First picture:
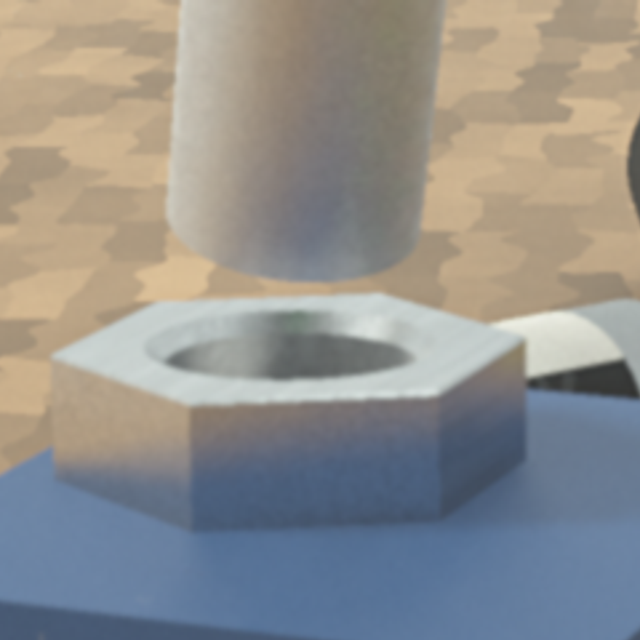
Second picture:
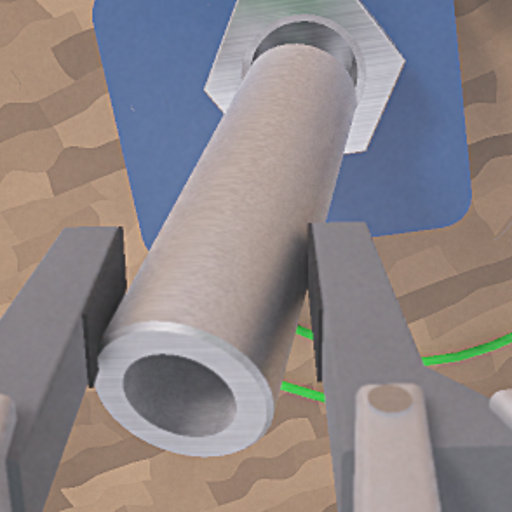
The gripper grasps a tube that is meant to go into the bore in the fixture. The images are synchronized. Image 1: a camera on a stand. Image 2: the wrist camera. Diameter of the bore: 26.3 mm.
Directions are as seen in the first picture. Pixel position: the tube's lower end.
(293,219)
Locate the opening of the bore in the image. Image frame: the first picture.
(290,344)
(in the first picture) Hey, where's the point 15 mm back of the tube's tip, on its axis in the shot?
(306,86)
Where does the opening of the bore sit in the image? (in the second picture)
(303,76)
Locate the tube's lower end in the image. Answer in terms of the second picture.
(299,96)
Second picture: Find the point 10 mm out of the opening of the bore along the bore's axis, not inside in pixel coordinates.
(303,87)
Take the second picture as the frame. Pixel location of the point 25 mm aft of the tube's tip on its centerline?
(275,155)
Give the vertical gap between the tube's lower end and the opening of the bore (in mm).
13
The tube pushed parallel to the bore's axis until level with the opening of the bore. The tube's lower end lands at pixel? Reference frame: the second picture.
(300,81)
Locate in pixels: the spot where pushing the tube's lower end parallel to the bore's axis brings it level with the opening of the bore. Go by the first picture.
(295,347)
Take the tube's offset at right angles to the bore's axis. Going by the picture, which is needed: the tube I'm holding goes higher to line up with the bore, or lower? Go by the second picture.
higher
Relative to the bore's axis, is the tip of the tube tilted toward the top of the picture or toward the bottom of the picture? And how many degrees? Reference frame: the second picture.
13° up
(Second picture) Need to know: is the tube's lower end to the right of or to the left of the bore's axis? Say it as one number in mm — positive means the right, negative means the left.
-1
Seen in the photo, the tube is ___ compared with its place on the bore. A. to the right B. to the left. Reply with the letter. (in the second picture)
B
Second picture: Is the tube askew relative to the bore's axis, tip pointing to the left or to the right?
Right
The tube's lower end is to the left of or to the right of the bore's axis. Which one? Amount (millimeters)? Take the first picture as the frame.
1 mm right
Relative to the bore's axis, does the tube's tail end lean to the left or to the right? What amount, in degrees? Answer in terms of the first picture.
5° right
